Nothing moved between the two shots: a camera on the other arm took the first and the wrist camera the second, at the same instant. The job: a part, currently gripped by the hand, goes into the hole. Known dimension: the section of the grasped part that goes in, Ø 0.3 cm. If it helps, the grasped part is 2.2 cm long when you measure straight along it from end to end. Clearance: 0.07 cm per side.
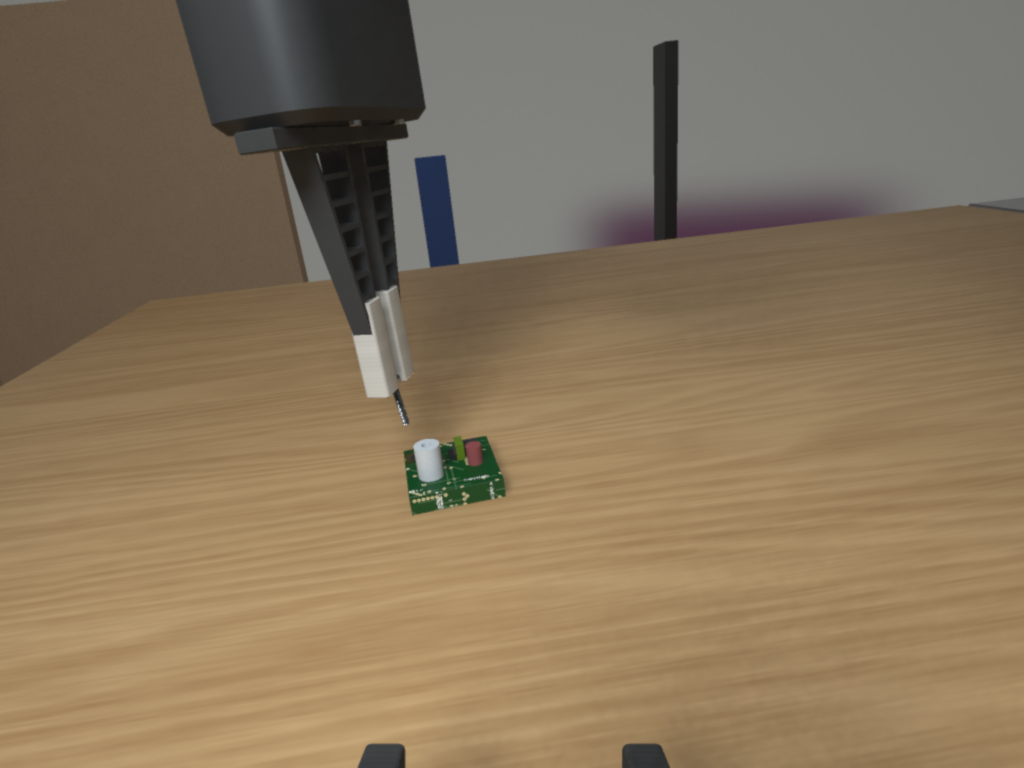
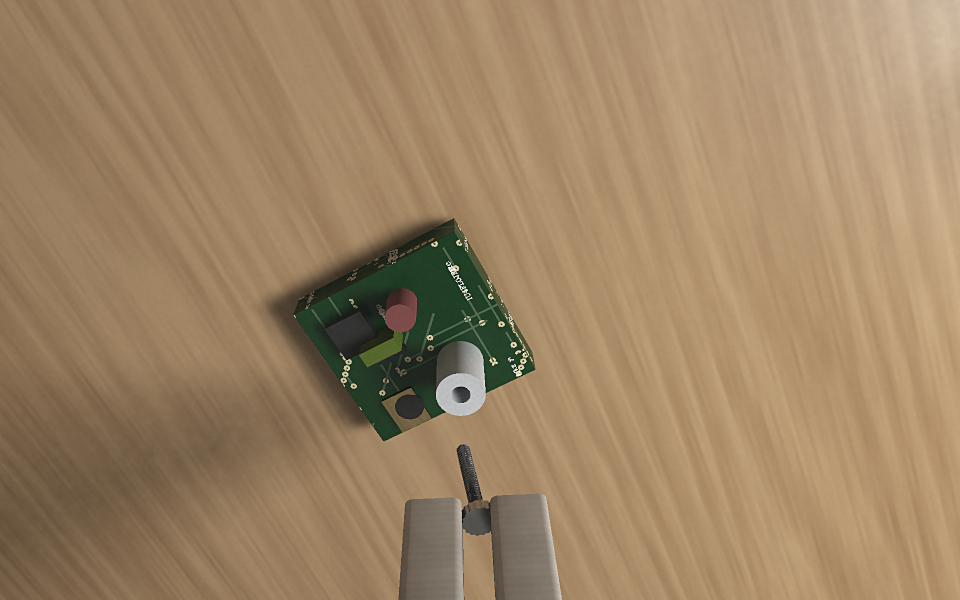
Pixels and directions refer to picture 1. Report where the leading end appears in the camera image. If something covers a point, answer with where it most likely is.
(406, 423)
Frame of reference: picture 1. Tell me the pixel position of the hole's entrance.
(426, 444)
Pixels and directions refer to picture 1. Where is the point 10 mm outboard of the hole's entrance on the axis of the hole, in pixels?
(422, 423)
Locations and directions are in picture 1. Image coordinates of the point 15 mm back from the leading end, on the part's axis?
(396, 393)
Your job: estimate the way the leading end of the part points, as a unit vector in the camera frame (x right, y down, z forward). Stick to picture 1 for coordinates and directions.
[0.19, 0.86, 0.48]
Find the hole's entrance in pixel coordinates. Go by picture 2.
(460, 394)
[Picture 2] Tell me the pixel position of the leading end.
(463, 449)
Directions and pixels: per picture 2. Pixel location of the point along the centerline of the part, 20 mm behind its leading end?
(478, 514)
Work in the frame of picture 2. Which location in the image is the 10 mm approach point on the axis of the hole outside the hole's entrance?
(461, 420)
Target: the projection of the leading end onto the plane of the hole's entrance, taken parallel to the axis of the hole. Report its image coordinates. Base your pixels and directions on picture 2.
(462, 423)
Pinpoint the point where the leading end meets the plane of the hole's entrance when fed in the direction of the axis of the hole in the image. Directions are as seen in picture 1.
(410, 444)
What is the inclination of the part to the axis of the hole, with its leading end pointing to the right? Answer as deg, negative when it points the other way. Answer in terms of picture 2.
-8
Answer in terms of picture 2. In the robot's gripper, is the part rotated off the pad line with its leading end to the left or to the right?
Left
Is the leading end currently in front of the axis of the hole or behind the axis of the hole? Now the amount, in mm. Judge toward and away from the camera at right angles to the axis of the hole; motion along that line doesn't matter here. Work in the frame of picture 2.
Behind, 7.4 mm
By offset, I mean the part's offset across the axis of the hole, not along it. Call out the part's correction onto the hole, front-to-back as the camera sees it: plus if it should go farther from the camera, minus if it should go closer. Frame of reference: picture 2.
-7.4 mm
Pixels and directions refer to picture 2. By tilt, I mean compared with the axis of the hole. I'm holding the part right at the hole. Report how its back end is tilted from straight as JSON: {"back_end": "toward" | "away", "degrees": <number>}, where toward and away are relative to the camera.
{"back_end": "away", "degrees": 4}
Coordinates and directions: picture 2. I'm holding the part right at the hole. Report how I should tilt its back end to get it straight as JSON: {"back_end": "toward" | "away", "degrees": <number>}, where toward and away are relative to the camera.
{"back_end": "toward", "degrees": 4}
